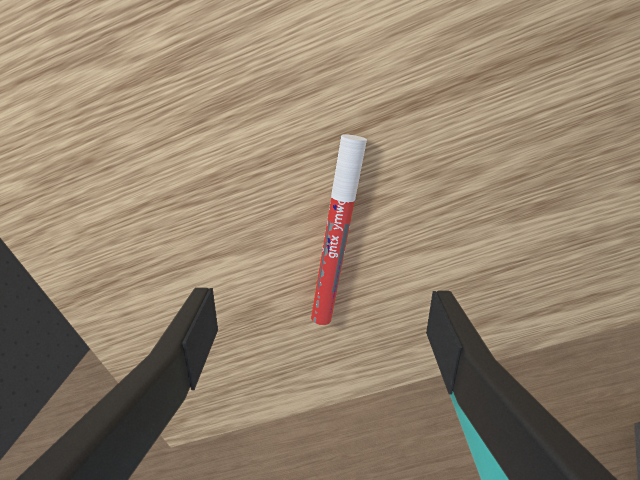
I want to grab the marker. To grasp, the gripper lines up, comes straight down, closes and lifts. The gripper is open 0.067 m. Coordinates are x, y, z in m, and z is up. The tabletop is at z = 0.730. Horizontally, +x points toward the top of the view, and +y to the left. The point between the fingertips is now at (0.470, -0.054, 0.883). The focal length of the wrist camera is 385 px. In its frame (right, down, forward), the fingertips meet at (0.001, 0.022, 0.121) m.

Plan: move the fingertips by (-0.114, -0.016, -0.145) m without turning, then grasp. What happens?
It's held firmly, and lifts cleanly.

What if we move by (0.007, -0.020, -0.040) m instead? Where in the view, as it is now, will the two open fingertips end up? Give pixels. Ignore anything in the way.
(288, 235) and (456, 237)

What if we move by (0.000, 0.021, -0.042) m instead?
(191, 248) and (352, 250)

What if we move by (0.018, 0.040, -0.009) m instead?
(91, 245) and (302, 248)

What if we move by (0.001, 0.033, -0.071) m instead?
(184, 219) and (323, 220)

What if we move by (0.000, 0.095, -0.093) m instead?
(82, 205) and (207, 207)

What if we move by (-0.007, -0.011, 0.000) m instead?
(253, 327) and (461, 330)

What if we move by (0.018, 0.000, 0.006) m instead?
(203, 266) and (441, 269)
